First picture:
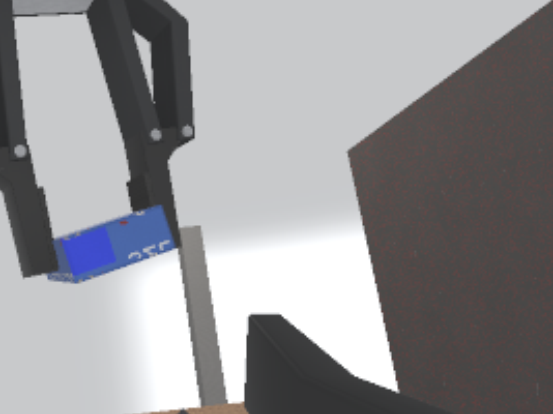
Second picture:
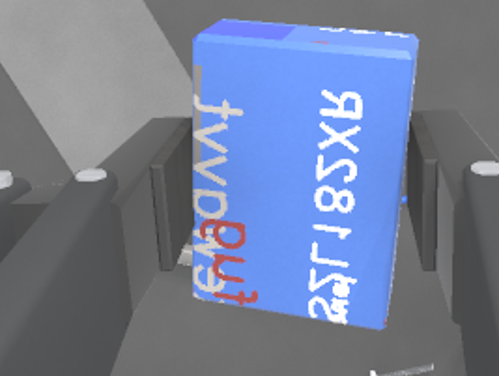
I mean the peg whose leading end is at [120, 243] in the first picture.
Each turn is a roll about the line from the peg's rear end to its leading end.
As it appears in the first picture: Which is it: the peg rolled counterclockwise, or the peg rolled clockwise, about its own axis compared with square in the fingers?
Counterclockwise

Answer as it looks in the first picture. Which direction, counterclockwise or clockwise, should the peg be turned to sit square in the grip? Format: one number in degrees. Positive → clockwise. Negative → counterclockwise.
8

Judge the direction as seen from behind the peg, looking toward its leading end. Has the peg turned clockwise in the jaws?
Yes

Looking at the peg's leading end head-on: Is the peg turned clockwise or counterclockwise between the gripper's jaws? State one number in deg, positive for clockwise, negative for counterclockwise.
-8

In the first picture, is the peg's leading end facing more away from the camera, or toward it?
Toward
